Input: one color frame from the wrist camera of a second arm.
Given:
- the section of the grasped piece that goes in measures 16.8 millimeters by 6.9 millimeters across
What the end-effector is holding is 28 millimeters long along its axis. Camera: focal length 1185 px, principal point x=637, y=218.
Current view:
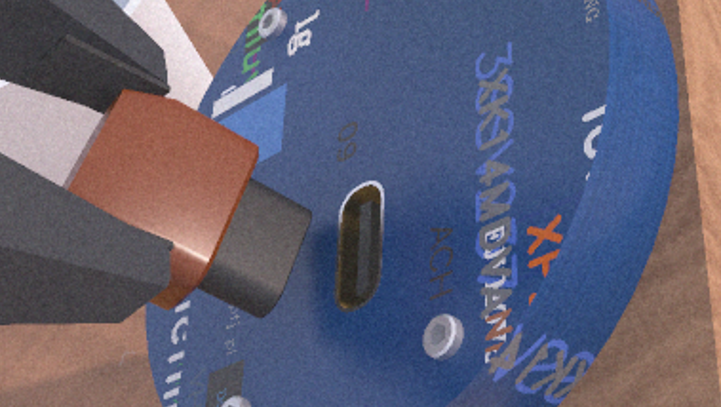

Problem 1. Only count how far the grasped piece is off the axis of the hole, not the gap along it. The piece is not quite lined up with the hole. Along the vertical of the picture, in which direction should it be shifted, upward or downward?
Upward

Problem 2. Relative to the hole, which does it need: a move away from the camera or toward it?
toward

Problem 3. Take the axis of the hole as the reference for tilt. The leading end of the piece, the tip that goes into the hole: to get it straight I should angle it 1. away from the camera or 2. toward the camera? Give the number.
1

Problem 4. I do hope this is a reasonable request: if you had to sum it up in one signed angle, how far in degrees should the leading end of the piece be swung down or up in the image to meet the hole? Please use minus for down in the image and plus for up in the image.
+5°

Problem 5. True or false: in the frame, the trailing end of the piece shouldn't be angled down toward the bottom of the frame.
False

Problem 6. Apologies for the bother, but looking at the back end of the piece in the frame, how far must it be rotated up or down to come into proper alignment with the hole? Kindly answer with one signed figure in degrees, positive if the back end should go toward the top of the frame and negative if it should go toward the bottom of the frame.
-5°
